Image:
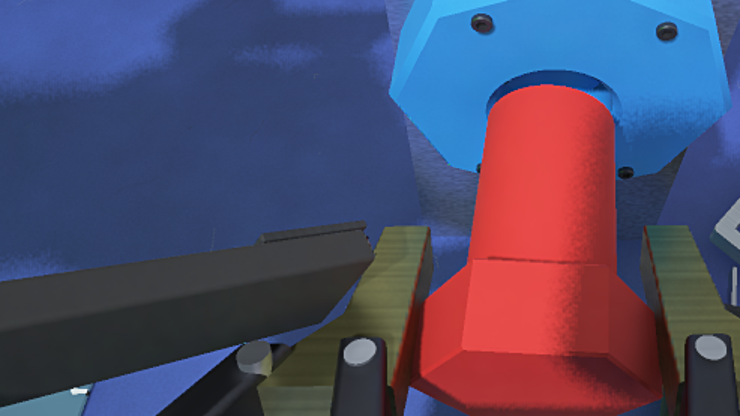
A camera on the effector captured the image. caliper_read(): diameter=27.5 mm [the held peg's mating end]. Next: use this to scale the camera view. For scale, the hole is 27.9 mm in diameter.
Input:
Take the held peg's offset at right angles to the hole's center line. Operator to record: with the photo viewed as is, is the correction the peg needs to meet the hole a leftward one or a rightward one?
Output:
Rightward
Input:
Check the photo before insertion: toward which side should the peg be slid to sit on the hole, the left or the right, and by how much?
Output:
The right, 1 mm
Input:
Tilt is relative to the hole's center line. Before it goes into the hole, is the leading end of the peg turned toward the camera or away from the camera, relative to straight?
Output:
away
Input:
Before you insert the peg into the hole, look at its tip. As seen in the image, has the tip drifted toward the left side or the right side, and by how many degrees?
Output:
The right side, 3 degrees
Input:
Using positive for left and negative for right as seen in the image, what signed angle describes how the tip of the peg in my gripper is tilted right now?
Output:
-3°
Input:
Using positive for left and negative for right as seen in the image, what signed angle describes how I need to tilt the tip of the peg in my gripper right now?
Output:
3°
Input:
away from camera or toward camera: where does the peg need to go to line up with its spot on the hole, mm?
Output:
away from camera, 7 mm
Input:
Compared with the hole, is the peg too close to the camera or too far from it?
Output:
Too close
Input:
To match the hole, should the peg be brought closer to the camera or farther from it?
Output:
Farther
